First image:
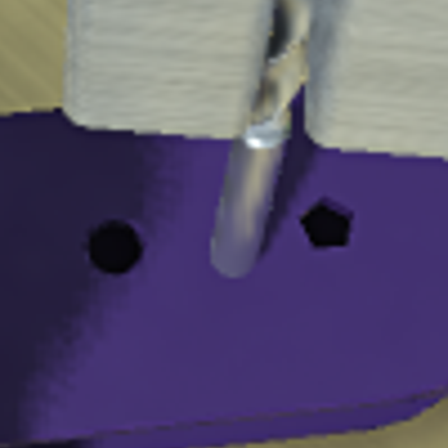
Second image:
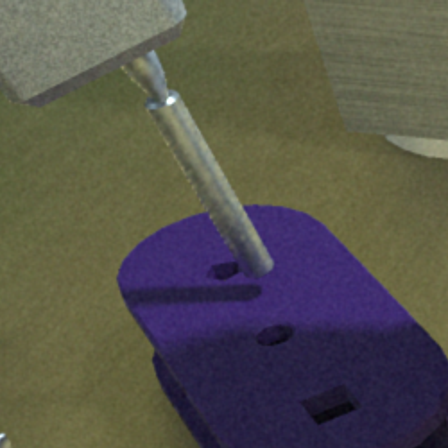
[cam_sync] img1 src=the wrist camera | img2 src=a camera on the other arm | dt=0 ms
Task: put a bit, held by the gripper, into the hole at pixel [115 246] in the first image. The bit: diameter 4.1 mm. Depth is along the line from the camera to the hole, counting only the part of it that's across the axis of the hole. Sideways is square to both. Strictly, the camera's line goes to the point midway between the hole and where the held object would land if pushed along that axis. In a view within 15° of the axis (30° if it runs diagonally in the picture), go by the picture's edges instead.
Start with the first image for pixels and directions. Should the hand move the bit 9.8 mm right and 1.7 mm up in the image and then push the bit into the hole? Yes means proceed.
No. That move goes the wrong way. Swing the bit's tail end 10° down in the image, pivoting on its lower end. Shift the bit 9.8 mm left and 1.7 mm up in the image. Then guide it straight in.
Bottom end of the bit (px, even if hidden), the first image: (233, 256)
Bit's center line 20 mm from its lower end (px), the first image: (256, 154)
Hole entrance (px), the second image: (274, 333)
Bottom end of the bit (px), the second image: (260, 271)
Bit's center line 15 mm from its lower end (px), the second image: (204, 174)
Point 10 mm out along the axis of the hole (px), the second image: (251, 266)
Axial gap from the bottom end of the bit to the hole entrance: 3.4 mm
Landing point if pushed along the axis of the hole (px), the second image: (267, 292)
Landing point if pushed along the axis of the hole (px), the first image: (229, 265)
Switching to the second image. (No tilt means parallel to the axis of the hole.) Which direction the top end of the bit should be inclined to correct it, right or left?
It should be inclined to the right.
